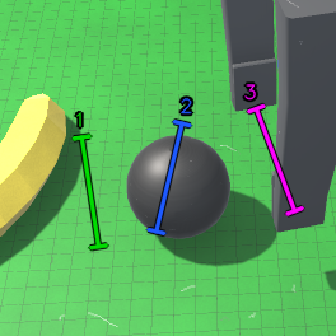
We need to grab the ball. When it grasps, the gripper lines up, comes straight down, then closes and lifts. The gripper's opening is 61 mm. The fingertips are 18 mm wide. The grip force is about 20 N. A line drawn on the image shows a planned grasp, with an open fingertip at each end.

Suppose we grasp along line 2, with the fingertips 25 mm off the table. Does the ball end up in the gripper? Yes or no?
Yes
